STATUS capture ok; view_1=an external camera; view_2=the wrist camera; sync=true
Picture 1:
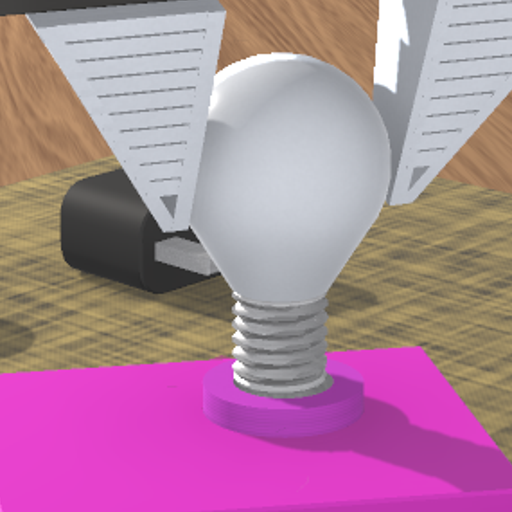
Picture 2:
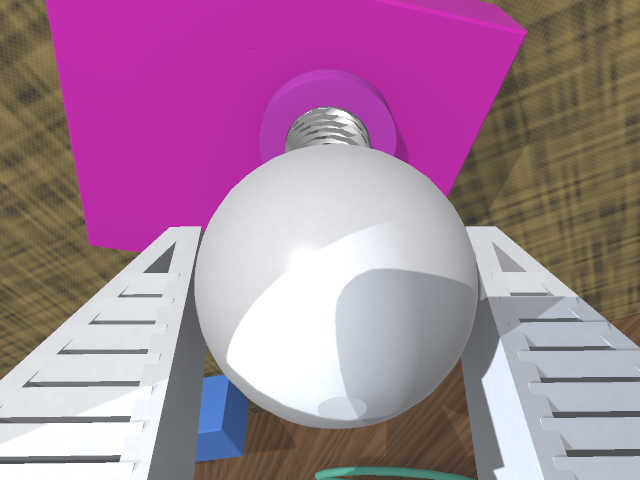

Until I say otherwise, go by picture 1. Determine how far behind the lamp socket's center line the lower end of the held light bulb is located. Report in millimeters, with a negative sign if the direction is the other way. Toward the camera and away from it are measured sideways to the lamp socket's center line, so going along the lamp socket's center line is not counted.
0.7
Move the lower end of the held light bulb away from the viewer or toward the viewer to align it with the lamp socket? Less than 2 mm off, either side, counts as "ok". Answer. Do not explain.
ok
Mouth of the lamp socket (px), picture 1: [283, 380]
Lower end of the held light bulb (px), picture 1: [279, 378]
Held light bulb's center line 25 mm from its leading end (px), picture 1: [280, 242]
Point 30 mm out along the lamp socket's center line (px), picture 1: [283, 216]
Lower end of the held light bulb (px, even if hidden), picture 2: [326, 143]
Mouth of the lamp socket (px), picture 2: [327, 146]
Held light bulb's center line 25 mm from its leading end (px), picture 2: [331, 219]
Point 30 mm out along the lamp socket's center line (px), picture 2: [333, 243]
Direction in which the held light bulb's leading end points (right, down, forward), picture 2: [-0.02, -0.66, 0.75]
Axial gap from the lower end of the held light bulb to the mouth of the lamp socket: 0.1 mm
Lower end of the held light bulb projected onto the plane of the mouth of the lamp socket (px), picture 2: [326, 143]
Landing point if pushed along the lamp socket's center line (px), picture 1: [279, 379]
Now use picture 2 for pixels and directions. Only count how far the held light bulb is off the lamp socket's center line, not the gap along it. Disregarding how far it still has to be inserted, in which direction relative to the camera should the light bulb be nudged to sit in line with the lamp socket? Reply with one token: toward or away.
away
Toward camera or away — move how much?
0.9 mm away from the camera.
